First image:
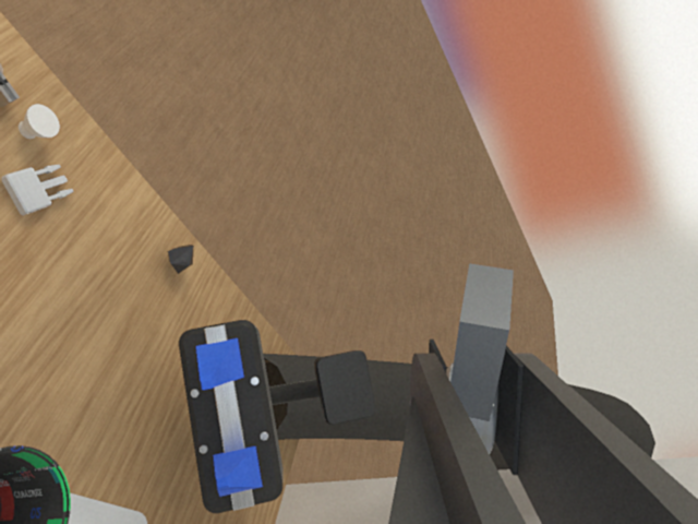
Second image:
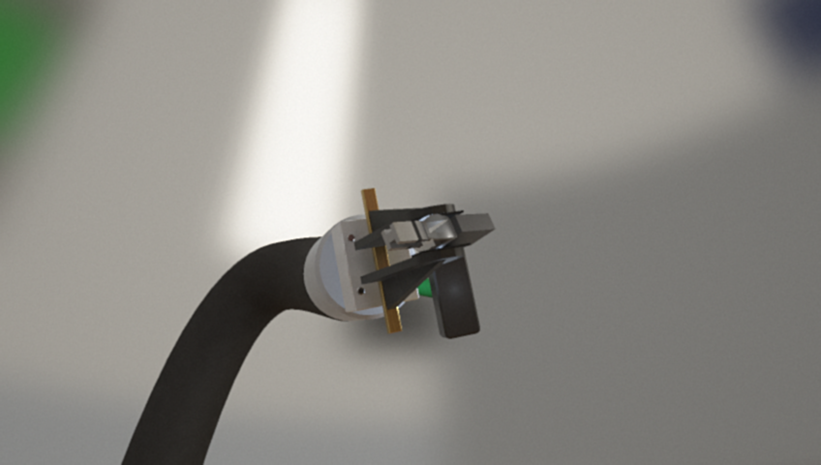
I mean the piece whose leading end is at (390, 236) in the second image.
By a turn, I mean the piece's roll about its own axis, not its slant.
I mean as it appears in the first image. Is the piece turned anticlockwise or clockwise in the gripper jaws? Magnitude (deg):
15.4° clockwise
